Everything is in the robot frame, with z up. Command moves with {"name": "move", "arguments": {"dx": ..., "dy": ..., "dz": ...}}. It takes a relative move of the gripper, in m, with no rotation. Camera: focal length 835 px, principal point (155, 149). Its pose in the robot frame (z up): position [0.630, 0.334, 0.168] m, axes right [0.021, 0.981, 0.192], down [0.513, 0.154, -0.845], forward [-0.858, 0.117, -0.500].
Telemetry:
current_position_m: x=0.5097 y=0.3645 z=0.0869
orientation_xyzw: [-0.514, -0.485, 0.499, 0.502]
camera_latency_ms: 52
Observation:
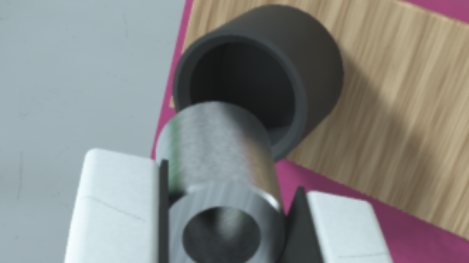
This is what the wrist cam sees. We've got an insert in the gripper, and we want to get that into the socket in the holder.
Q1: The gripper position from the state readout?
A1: x=0.5097 y=0.3645 z=0.0869
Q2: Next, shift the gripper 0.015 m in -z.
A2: {"name": "move", "arguments": {"dx": 0.0000, "dy": 0.0000, "dz": -0.0150}}
